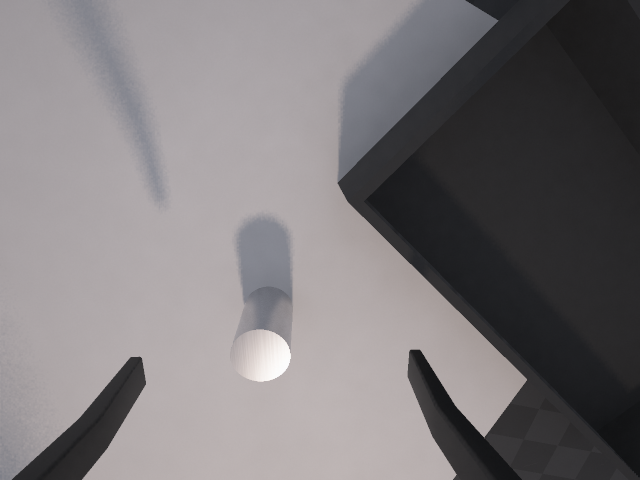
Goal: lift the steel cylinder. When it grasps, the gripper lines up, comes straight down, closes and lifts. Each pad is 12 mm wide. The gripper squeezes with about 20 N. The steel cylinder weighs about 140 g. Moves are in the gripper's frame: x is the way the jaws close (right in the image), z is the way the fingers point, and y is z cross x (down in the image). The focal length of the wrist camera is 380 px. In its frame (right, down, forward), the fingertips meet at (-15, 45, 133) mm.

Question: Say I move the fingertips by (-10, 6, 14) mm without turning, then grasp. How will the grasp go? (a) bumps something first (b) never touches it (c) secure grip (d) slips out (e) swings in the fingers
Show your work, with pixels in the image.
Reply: Open fingertips: (134, 362) and (372, 356)
Their height above the table: 43 mm
Way in: clear.
Between the pads: nothing. They close 3 mm short of it.
Answer: b
